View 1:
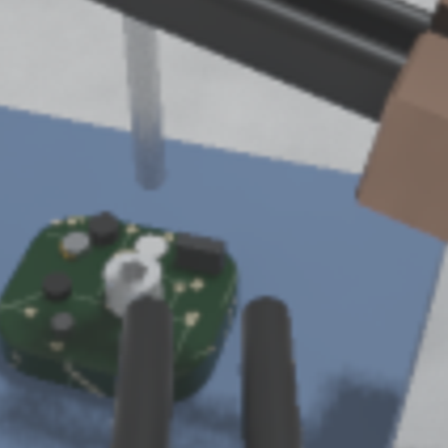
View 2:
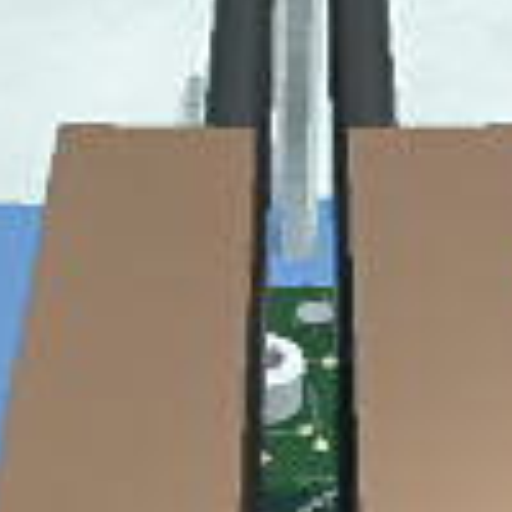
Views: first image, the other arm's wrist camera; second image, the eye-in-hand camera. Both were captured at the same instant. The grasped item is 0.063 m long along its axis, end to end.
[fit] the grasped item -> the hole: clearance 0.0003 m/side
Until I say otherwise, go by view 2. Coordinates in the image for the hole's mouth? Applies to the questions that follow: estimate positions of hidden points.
(263, 357)
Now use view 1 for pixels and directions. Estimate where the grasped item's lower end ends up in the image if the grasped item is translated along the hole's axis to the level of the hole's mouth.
(157, 264)
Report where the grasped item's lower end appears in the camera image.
(151, 181)
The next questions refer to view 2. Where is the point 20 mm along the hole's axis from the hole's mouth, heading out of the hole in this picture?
(265, 248)
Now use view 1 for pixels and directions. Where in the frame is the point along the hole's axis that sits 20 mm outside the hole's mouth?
(125, 197)
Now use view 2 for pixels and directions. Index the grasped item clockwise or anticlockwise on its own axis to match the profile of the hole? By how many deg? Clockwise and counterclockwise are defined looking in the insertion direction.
Unclear from this view: somewhere between 2° anticlockwise and 38° anticlockwise. A closer look or another angle would help.
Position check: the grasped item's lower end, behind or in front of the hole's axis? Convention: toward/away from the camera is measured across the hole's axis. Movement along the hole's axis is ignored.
In front
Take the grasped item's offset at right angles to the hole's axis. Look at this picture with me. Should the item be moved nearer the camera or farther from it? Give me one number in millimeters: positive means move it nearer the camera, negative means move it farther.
-3.7 mm
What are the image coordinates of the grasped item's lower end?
(293, 252)
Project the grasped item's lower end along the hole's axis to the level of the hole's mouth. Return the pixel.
(290, 375)
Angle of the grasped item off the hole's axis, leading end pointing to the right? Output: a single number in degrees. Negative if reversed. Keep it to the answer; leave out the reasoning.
0
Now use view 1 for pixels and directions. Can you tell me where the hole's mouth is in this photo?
(132, 271)
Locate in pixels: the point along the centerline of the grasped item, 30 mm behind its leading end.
(141, 54)
